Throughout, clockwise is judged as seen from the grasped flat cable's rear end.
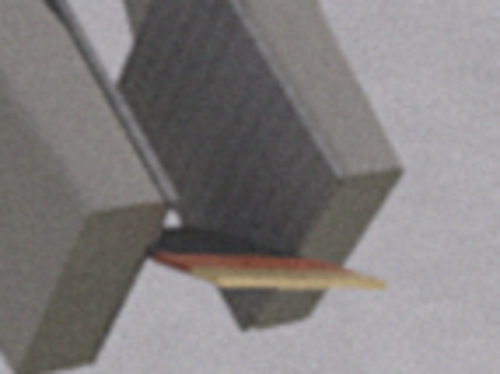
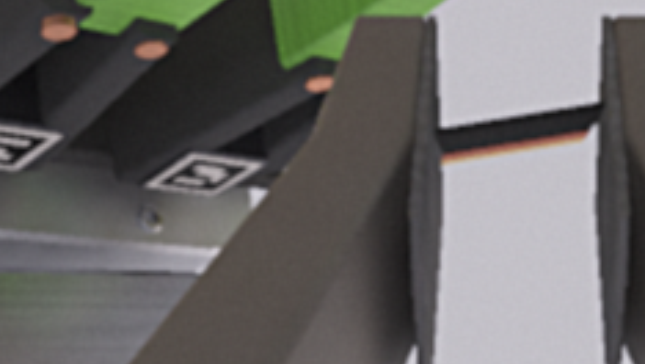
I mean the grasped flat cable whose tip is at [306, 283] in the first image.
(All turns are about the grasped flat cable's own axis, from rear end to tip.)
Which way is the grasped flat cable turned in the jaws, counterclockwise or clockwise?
Counterclockwise
